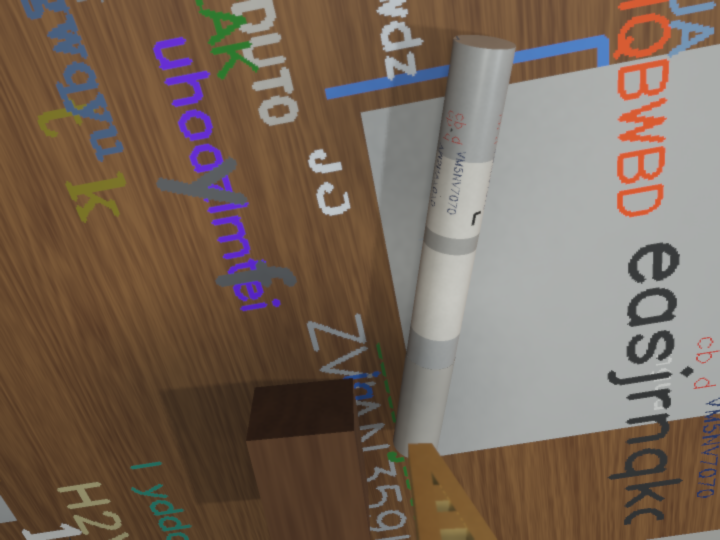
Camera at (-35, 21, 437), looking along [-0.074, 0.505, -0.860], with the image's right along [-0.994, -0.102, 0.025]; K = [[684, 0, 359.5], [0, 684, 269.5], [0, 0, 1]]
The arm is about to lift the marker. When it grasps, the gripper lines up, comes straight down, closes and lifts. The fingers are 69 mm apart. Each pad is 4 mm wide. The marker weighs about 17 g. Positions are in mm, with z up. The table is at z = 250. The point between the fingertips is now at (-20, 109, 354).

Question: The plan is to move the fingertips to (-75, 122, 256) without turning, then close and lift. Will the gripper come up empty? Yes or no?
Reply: No

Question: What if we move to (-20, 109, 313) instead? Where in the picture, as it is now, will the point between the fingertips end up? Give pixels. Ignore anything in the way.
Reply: (234, 322)

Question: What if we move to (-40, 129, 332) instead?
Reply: (318, 456)
